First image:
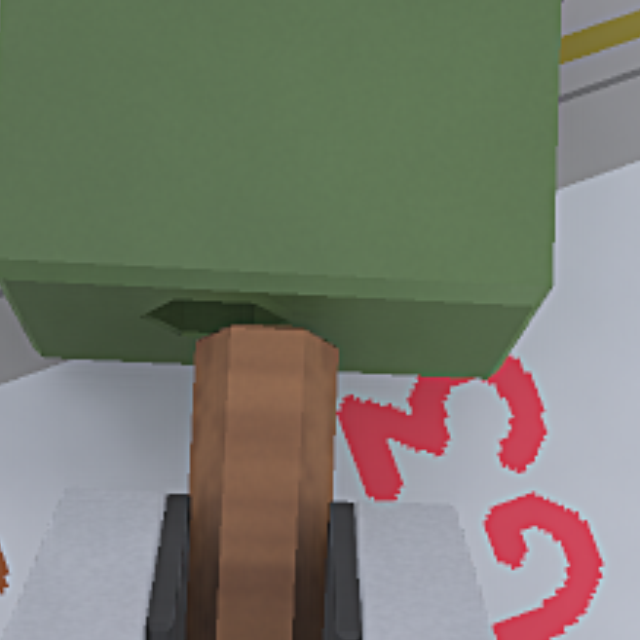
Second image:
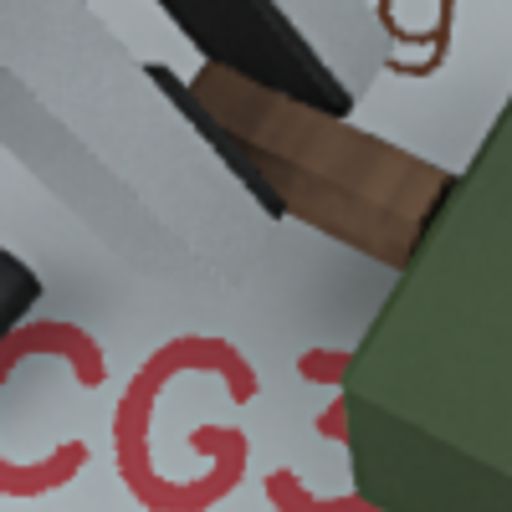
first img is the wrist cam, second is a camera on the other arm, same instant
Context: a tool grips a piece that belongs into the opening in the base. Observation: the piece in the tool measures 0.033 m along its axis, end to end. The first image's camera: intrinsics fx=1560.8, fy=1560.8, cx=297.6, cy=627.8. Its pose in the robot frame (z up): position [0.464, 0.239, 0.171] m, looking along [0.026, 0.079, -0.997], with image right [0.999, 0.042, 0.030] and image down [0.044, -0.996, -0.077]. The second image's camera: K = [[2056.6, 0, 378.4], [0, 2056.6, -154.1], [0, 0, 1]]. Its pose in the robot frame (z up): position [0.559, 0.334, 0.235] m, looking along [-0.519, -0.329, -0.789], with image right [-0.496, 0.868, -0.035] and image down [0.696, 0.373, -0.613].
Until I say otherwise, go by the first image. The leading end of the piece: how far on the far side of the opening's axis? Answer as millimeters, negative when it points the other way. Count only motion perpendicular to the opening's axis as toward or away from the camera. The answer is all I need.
-1

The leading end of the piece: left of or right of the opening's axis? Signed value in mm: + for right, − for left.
5
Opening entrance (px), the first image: (216, 320)
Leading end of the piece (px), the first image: (267, 340)
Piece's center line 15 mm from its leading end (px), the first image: (260, 494)
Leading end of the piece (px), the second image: (435, 226)
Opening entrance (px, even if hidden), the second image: (471, 202)
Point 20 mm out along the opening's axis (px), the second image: (323, 130)
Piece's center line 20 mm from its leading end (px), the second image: (287, 152)
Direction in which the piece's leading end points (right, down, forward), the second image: [0.87, 0.37, -0.33]
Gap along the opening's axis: 2 mm
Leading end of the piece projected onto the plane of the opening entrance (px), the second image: (450, 233)
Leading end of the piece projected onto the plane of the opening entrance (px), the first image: (268, 320)
